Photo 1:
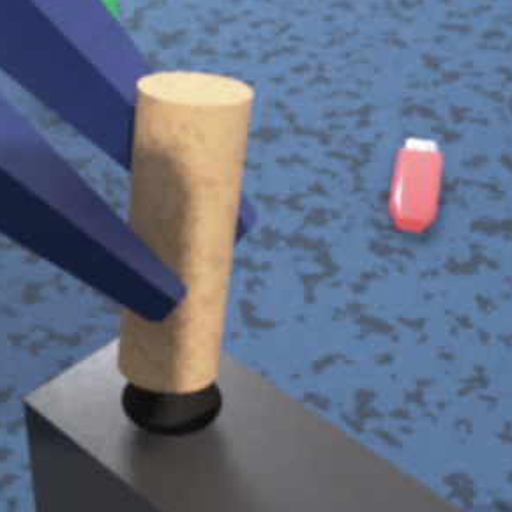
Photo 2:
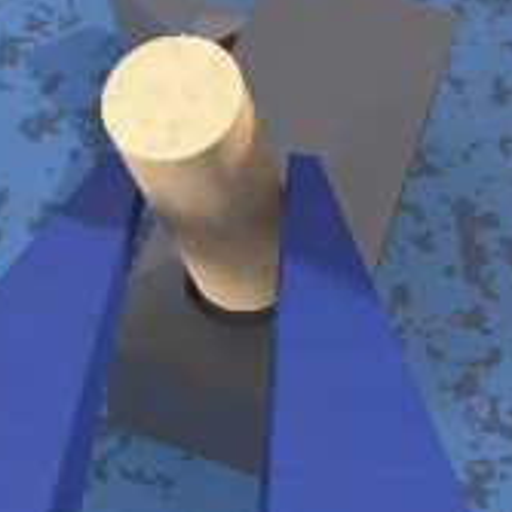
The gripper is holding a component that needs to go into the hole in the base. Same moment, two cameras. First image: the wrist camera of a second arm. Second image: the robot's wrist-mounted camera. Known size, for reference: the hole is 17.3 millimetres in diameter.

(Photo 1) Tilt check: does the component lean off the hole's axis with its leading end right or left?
Left

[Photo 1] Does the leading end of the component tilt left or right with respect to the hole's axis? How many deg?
4 degrees left

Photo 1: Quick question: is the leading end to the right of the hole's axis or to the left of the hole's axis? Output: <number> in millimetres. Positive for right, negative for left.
-1

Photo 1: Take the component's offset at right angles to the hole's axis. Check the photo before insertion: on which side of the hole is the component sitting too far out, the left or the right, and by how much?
The left, 1 mm

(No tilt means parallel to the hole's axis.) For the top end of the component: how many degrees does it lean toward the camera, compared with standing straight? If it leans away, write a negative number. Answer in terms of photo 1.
-14°

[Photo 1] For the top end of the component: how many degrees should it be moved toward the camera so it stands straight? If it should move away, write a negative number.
+14°
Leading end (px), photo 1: (167, 366)
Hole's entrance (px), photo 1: (171, 399)
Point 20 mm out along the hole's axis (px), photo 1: (174, 309)
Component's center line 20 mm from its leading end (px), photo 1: (178, 256)
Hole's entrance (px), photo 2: (242, 275)
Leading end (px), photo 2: (247, 257)
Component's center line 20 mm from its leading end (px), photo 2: (218, 197)
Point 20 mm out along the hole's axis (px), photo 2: (249, 212)
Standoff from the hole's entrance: 8 mm
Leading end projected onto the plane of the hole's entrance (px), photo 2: (244, 280)
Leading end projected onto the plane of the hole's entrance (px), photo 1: (166, 399)

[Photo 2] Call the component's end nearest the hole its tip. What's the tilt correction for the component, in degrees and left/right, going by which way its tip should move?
14° left

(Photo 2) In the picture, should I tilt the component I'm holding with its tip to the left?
Yes
